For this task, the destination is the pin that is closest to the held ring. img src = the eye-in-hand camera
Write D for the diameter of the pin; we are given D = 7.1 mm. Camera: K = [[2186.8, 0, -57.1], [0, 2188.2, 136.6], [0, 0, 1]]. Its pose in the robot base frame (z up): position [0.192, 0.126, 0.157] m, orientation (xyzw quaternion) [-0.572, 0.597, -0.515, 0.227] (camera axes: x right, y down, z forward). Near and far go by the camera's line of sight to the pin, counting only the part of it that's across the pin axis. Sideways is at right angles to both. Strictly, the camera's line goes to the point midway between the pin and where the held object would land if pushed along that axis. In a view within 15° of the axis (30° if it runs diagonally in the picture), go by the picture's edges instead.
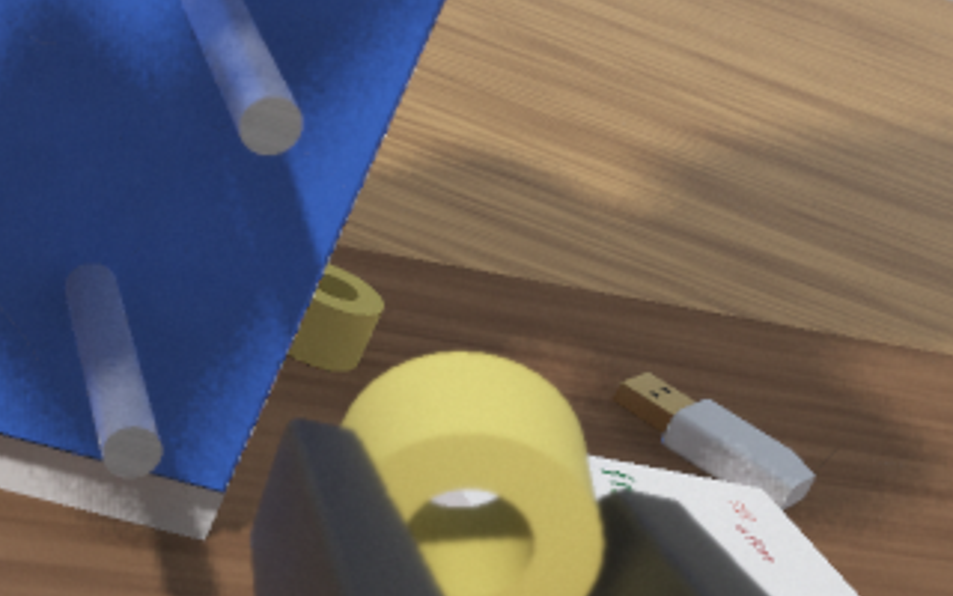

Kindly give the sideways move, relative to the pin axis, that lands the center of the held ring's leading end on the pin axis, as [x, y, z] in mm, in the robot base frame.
[0.0, -0.2, -3.2]
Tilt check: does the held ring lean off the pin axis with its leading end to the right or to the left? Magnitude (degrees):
11° right
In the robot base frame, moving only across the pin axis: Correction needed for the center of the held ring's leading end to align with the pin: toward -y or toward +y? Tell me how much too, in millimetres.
0.2 mm -y
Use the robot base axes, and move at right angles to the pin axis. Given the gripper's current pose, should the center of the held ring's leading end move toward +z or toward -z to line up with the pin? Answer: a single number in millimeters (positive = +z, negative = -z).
-3.2
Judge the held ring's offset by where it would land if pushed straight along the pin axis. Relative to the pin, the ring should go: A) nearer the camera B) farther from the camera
B
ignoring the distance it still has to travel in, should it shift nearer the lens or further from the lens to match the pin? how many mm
further from the lens, 2.3 mm
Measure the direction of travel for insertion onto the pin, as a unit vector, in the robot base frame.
[0.98, -0.20, 0.00]
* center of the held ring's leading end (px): [459, 456]
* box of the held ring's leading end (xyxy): [336, 350, 584, 557]
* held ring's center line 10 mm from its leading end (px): [466, 528]
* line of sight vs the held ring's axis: 32°
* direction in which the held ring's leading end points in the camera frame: [0.16, -0.41, 0.90]
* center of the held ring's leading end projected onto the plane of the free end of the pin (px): [280, 100]
